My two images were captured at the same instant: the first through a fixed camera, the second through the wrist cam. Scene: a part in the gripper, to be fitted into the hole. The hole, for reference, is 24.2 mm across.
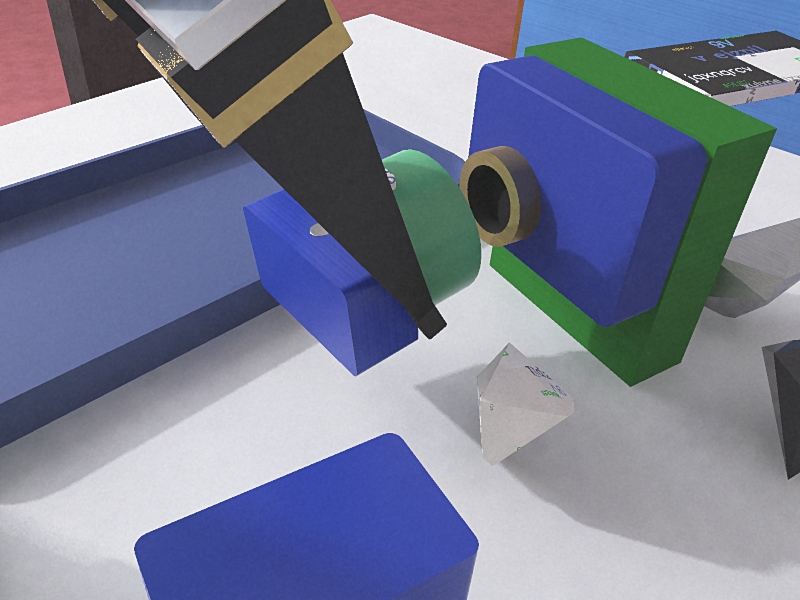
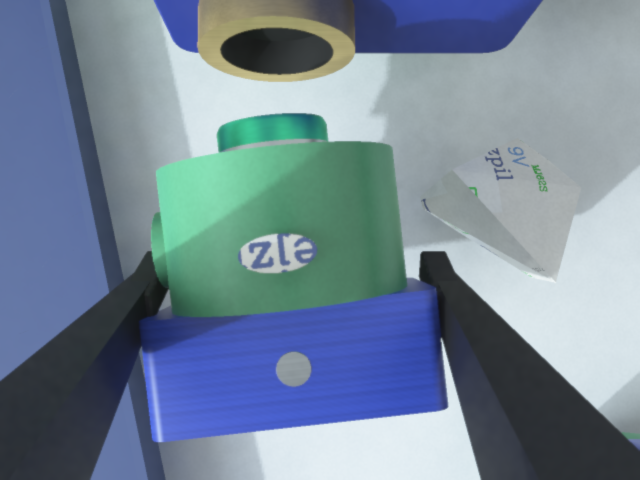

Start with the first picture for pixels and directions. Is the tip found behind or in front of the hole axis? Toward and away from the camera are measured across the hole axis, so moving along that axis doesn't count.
Behind
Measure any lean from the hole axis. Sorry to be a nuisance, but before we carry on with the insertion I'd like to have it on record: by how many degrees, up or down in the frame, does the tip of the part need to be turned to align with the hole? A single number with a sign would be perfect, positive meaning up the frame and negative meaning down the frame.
-9°
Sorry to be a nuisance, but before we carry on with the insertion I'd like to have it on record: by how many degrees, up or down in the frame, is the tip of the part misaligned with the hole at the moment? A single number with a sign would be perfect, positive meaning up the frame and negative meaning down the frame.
+9°
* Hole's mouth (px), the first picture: (488, 199)
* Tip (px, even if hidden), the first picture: (449, 211)
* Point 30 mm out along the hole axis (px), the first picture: (414, 220)
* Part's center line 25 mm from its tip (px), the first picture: (390, 242)
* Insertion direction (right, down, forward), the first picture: [0.85, -0.29, 0.44]
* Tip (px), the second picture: (271, 124)
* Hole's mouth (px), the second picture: (277, 53)
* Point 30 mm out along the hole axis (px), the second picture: (277, 191)
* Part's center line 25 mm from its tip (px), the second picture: (284, 240)
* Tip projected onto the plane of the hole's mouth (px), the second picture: (271, 55)
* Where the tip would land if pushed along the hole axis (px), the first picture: (485, 201)
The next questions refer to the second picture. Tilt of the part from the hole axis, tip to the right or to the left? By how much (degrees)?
6 degrees left
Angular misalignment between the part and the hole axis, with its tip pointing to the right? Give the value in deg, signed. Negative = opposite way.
-6
